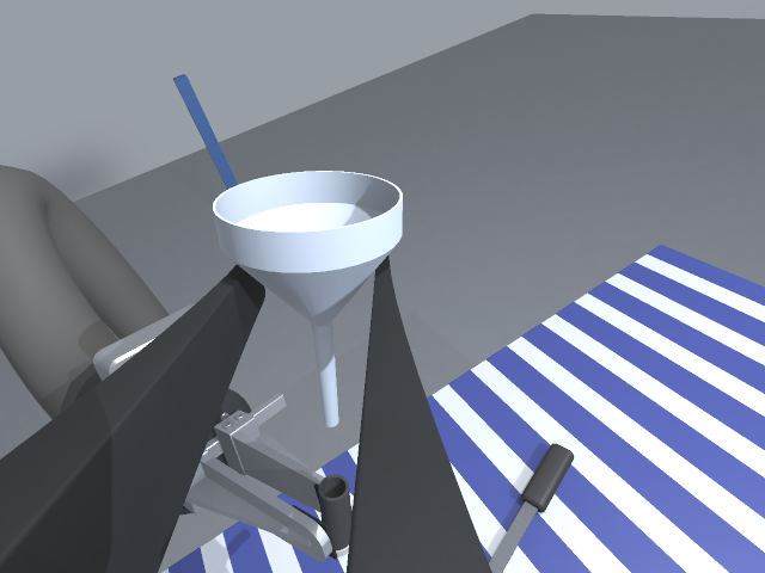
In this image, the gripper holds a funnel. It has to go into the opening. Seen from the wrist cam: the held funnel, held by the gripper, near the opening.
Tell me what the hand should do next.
It's lined up and straight, so guide it straight in.

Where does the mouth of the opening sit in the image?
[333, 487]

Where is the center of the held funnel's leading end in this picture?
[331, 421]

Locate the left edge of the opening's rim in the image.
[321, 489]

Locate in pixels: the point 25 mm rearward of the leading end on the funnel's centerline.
[326, 366]

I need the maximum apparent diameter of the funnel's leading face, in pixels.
15

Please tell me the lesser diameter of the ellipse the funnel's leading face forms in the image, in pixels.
11

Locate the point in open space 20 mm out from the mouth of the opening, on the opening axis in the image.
[330, 451]

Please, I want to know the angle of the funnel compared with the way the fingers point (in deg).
90

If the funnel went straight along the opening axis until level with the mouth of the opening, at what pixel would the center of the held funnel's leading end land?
[336, 488]

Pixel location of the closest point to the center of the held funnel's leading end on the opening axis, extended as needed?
[328, 420]

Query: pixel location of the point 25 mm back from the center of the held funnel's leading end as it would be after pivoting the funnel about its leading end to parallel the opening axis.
[326, 365]

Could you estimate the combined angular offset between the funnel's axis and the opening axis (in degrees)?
2
